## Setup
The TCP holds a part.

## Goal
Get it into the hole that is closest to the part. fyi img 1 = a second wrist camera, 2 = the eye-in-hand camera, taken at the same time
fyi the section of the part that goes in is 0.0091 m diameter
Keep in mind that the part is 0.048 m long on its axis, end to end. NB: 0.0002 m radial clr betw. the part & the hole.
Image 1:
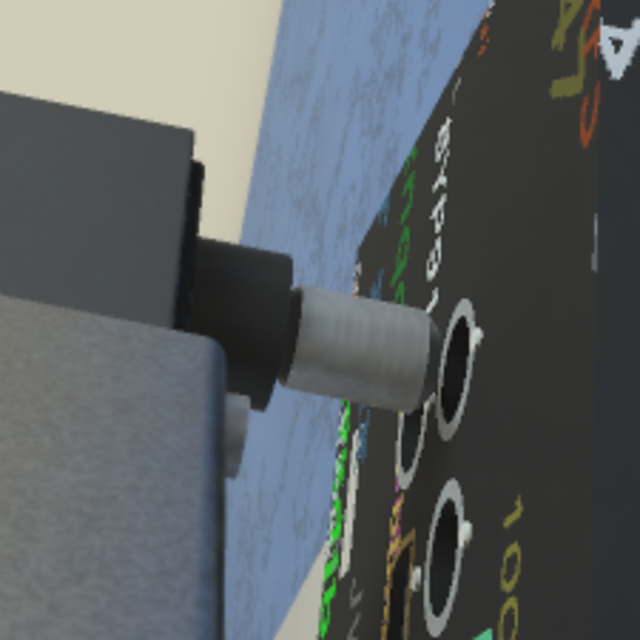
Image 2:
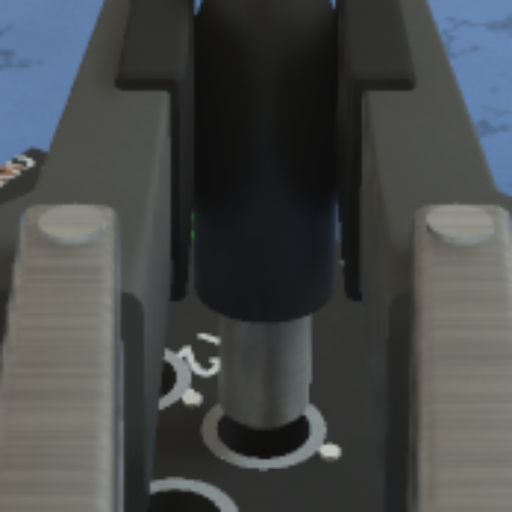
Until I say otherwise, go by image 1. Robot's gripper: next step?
It's lined up and straight, so guide it straight in.
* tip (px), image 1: (431, 364)
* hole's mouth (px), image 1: (455, 369)
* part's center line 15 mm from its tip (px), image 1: (265, 330)
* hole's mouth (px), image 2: (263, 429)
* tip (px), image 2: (263, 410)
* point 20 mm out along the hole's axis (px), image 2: (263, 246)
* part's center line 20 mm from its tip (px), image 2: (265, 227)
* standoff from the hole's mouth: 2.1 mm
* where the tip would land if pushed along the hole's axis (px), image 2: (263, 429)
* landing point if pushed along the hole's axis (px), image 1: (455, 369)
